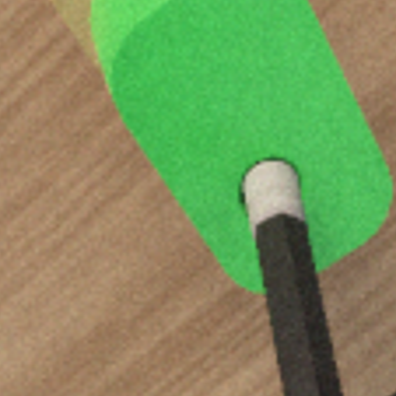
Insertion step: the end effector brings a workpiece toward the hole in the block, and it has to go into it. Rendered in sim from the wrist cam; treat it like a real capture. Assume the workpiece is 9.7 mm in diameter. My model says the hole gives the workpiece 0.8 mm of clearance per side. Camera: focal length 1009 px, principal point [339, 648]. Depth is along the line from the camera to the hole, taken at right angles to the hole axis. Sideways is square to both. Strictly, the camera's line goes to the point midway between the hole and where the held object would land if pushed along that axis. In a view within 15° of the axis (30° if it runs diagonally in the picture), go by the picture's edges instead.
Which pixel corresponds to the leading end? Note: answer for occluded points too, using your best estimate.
[270, 180]
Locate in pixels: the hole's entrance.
[272, 192]
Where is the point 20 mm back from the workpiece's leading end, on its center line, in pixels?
[286, 264]
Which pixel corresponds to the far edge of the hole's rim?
[286, 218]
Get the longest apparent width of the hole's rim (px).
64
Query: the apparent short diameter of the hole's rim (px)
59
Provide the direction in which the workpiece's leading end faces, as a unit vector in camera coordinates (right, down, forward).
[-0.17, -0.90, 0.41]
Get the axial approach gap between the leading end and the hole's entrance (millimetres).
2.4
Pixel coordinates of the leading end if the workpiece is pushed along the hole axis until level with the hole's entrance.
[267, 174]
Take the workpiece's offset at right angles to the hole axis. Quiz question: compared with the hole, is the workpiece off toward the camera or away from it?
Toward it
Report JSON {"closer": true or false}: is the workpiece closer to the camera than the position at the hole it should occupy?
{"closer": true}
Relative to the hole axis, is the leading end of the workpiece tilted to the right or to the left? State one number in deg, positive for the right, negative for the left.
12
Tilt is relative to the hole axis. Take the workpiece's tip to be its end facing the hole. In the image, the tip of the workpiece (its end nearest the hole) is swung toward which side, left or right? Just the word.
right
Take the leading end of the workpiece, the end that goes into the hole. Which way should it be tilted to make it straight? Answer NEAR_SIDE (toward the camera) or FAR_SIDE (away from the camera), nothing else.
FAR_SIDE
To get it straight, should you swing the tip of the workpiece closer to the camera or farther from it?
farther
